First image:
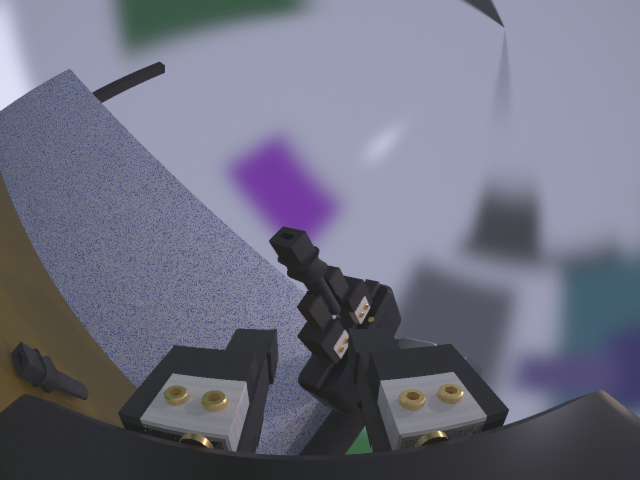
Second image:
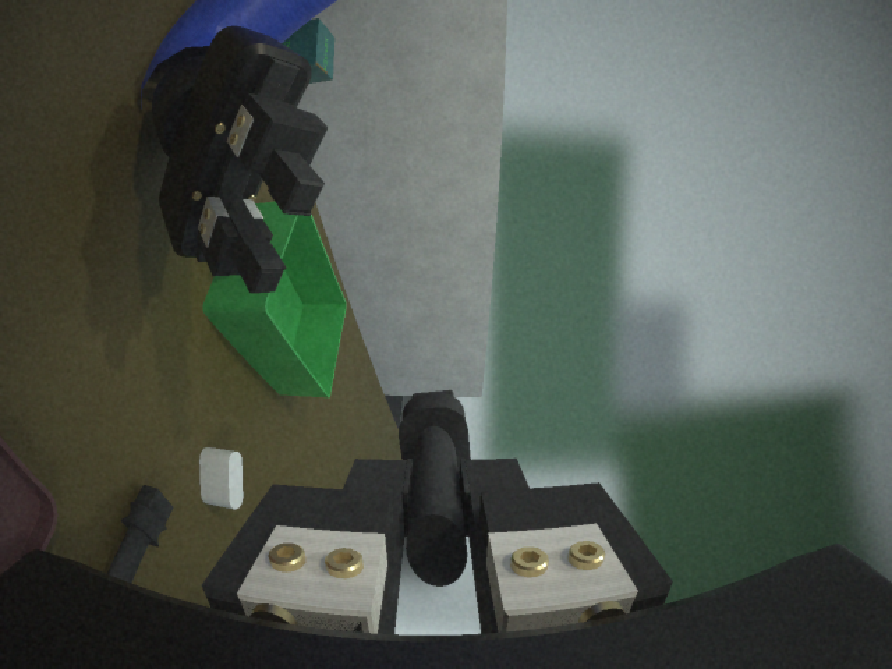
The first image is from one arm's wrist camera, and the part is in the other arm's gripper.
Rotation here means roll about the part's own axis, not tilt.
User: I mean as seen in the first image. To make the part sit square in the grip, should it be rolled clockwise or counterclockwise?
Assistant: counterclockwise
